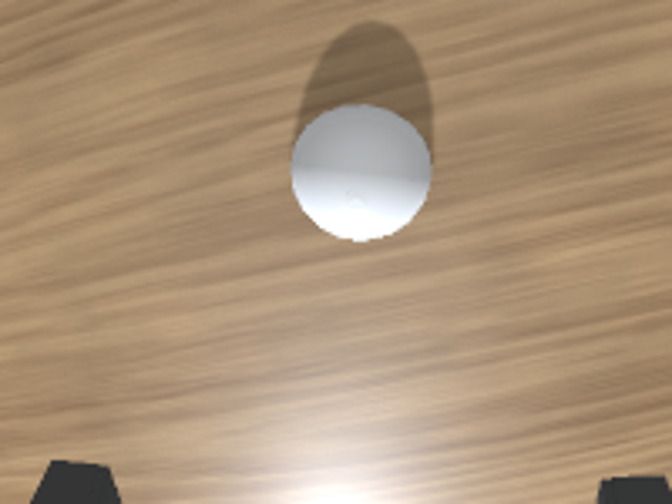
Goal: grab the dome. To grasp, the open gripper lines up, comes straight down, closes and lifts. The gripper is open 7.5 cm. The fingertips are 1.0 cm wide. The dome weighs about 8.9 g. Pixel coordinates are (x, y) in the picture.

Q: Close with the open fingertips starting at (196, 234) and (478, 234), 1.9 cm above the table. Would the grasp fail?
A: Yes.
